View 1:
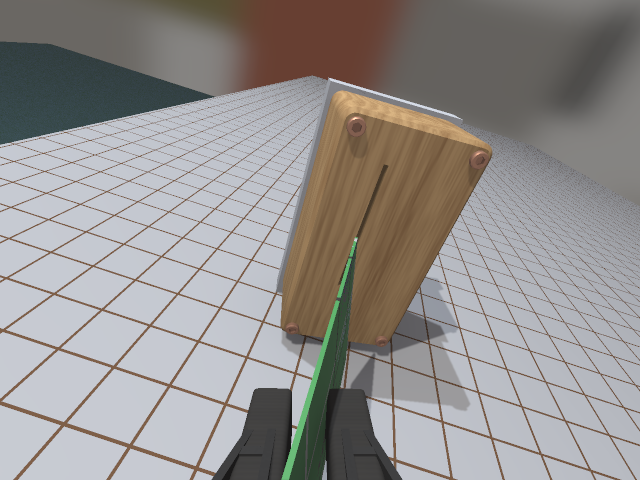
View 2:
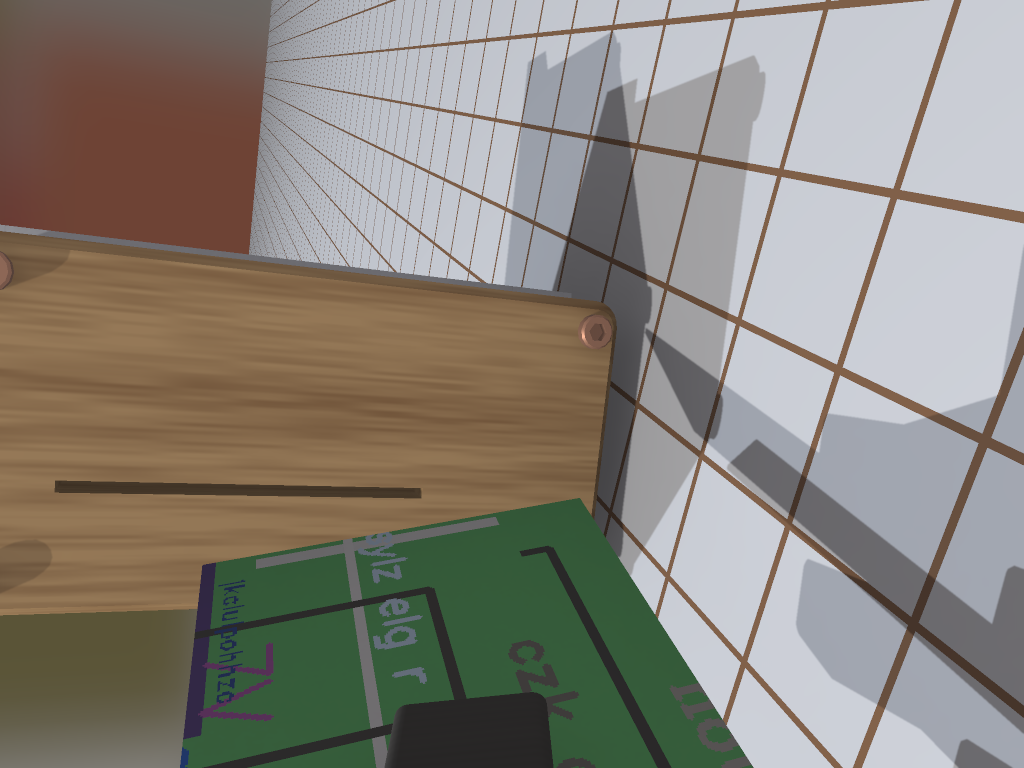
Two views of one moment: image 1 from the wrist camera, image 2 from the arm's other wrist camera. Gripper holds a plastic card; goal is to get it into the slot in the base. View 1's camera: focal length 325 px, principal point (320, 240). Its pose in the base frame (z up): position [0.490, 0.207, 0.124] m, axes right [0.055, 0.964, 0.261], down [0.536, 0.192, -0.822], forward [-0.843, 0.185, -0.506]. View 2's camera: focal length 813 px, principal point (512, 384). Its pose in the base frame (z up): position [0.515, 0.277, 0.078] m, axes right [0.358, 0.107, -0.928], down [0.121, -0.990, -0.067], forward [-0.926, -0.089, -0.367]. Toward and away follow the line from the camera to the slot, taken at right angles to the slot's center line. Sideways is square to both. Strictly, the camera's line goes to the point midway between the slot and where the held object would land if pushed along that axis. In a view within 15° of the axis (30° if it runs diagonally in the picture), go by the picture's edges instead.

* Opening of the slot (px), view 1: (360, 232)
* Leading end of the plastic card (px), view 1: (350, 304)
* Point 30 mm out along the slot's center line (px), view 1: (375, 282)
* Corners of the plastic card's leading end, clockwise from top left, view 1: (354, 240), (357, 241), (346, 357), (343, 356)
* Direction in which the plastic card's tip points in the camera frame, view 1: [0.22, -0.42, 0.88]
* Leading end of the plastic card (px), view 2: (401, 531)
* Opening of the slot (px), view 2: (252, 490)
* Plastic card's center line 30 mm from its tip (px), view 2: (441, 683)
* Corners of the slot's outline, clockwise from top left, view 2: (59, 480), (419, 488), (418, 498), (58, 492)
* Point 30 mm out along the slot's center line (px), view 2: (268, 549)
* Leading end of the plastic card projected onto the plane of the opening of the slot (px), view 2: (373, 496)
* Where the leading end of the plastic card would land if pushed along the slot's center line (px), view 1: (343, 270)

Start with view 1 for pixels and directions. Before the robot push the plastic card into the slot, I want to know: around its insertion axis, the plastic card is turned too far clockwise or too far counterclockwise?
Too far counterclockwise

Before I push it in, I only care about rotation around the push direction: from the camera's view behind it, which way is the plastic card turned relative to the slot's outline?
Counterclockwise

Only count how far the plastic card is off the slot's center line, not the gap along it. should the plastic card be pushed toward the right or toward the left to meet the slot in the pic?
toward the right

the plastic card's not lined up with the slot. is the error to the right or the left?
to the left

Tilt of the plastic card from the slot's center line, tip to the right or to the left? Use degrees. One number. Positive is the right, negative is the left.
14

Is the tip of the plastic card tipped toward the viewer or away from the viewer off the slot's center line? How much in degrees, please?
Away, 11°

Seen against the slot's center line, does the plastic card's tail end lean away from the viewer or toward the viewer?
Toward

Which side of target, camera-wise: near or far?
Far.

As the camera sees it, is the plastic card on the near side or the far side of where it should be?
the far side

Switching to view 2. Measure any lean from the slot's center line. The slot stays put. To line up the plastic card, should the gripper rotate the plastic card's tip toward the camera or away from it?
Rotate the tip 13° away from the camera.

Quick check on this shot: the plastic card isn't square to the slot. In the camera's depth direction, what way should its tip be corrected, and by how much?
Away from the camera, 13°
